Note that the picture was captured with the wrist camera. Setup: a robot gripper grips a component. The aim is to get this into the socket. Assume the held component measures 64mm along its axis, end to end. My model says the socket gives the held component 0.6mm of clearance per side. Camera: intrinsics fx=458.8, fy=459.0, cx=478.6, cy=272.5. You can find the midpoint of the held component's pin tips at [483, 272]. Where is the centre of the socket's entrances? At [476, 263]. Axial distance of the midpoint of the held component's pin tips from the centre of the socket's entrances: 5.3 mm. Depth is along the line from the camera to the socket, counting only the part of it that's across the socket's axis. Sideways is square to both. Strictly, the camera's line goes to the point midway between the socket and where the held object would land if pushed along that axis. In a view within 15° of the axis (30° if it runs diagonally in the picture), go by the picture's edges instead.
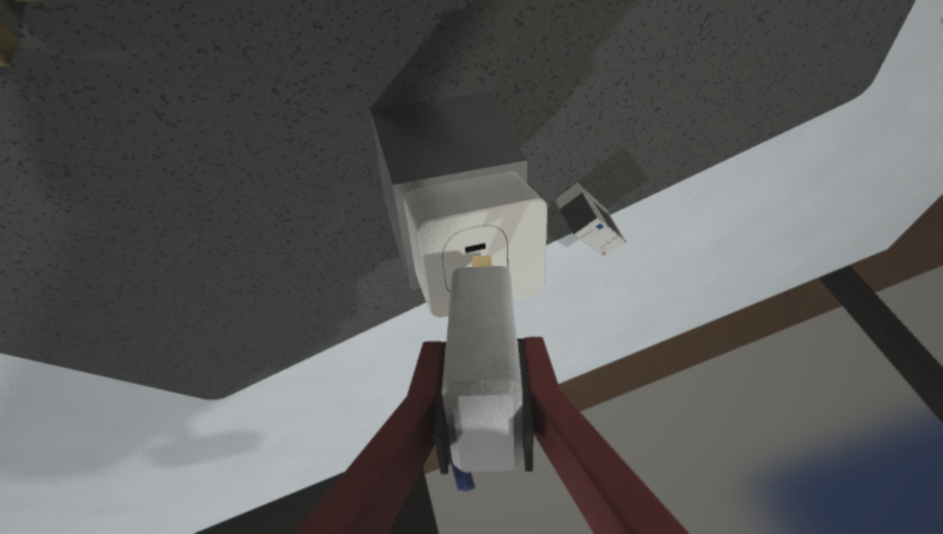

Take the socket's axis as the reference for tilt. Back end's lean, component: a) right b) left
b
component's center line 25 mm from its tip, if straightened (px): [509, 318]
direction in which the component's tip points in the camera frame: [0.00, -0.57, 0.82]
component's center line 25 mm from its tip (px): [483, 321]
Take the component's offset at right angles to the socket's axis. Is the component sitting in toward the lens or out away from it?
out
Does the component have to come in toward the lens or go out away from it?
in
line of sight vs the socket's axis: 37°
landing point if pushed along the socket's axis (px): [478, 264]
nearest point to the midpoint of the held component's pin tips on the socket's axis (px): [481, 271]
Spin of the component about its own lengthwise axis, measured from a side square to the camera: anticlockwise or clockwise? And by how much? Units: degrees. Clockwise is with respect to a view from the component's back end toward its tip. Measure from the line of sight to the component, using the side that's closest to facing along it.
2° anticlockwise
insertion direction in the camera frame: [-0.31, -0.54, 0.78]
